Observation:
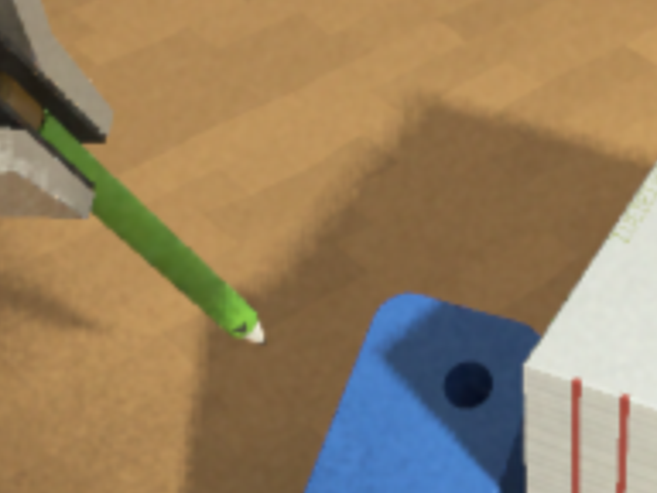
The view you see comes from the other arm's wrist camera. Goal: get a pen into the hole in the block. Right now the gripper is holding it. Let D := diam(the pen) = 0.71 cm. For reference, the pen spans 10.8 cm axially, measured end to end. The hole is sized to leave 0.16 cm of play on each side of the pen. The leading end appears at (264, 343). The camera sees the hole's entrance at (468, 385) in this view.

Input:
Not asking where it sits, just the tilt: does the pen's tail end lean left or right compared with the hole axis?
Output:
left
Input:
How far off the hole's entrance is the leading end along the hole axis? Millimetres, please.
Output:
4.0 mm
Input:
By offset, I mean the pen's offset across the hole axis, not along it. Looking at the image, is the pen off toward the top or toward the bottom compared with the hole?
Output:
It's off toward the top of the image.
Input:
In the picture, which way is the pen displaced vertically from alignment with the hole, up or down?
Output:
Up
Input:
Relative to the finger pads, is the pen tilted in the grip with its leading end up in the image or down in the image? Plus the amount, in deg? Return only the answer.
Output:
0°
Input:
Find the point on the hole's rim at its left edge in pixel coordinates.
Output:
(443, 386)
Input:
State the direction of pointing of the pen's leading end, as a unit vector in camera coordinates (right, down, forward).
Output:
[0.21, 0.34, 0.91]
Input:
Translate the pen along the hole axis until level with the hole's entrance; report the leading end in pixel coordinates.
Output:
(271, 349)
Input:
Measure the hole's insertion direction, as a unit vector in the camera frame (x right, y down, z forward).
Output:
[0.16, 0.35, 0.92]
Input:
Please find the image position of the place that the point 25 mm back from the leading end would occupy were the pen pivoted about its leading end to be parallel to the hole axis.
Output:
(222, 298)
